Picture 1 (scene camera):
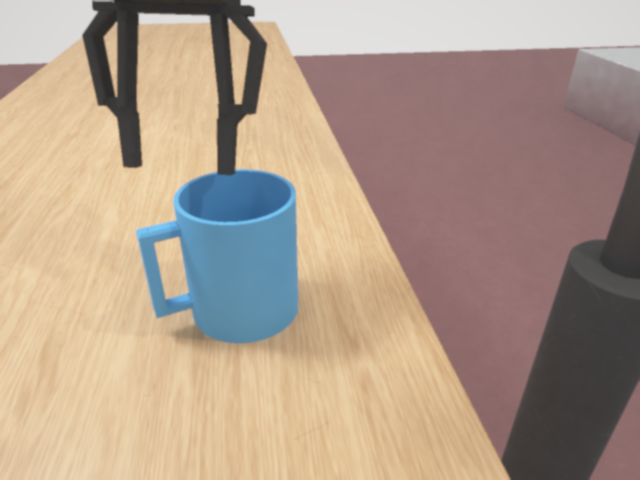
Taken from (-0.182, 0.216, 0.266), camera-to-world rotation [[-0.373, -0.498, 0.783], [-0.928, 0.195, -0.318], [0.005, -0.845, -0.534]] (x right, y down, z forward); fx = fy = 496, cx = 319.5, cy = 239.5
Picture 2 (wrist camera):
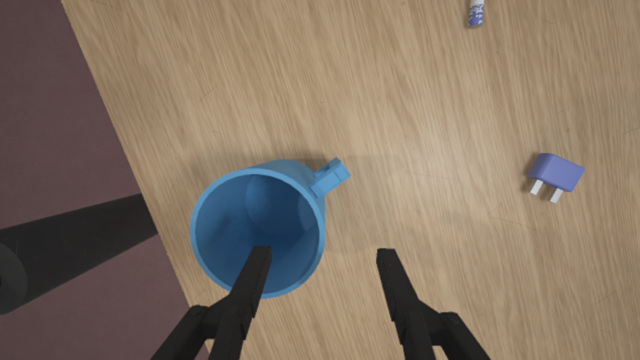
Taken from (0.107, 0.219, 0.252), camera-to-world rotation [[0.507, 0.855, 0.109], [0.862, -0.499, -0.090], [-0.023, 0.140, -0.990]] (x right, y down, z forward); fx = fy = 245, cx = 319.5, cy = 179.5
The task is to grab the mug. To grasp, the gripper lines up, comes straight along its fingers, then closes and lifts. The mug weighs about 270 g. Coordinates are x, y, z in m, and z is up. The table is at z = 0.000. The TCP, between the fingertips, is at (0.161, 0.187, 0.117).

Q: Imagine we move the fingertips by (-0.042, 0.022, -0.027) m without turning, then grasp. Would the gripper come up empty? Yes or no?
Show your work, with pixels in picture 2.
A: Open fingertips: (275, 168) and (367, 169)
Their height above the table: 0.090 m
Way in: a finger hits the mug at (270, 175).
Answer: Yes
